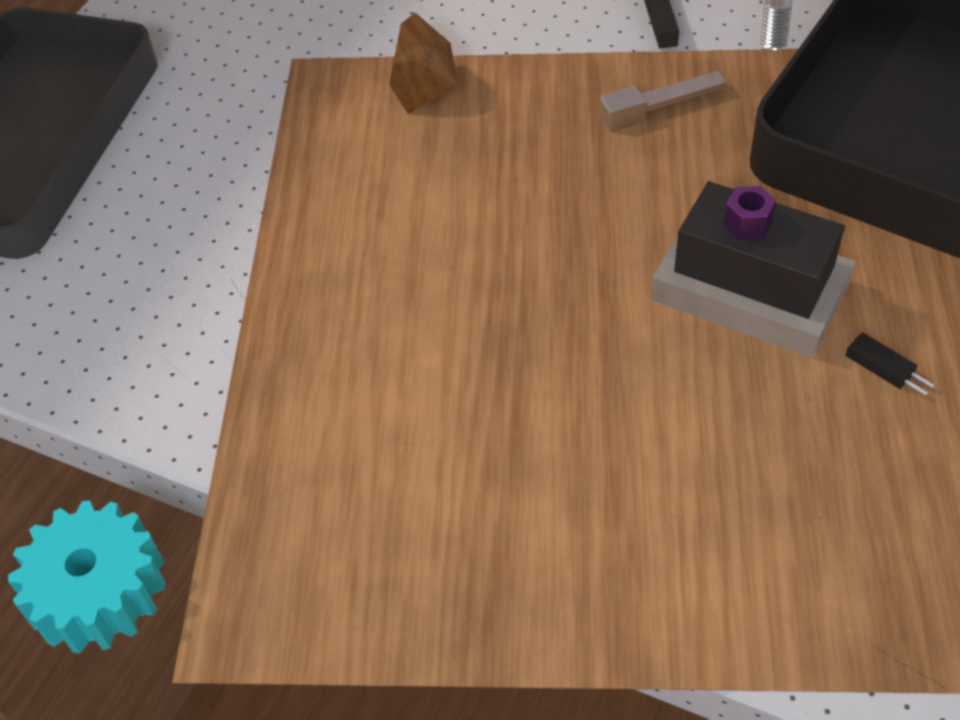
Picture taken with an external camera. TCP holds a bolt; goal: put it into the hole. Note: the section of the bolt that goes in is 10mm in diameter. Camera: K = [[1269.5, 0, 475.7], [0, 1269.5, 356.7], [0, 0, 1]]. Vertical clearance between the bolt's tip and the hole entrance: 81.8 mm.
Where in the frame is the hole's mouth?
[751, 201]
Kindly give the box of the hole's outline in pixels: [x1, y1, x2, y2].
[737, 191, 765, 210]
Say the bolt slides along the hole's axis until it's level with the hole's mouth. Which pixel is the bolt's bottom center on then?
[748, 200]
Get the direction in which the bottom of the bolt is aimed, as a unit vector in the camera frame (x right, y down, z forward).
[0.07, 0.71, 0.70]
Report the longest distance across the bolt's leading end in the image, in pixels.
27 px
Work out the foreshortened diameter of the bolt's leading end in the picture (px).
14 px
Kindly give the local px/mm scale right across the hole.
2.4
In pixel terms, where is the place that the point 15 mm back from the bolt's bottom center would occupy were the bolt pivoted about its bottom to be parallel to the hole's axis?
[779, 9]
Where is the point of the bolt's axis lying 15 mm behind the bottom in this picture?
[778, 6]
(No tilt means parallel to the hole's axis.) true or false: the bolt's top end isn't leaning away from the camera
false
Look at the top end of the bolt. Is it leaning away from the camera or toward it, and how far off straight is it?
Away from the camera, 7 degrees
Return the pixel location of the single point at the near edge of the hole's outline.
[749, 210]
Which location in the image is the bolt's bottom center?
[774, 43]
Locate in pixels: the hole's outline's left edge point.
[737, 199]
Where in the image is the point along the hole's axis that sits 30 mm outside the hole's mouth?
[760, 148]
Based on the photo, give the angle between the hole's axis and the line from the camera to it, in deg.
45°
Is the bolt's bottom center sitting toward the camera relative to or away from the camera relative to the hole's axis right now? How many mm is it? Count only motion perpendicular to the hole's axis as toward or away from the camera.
Away, 0.1 mm
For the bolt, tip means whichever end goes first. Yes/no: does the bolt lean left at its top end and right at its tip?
yes
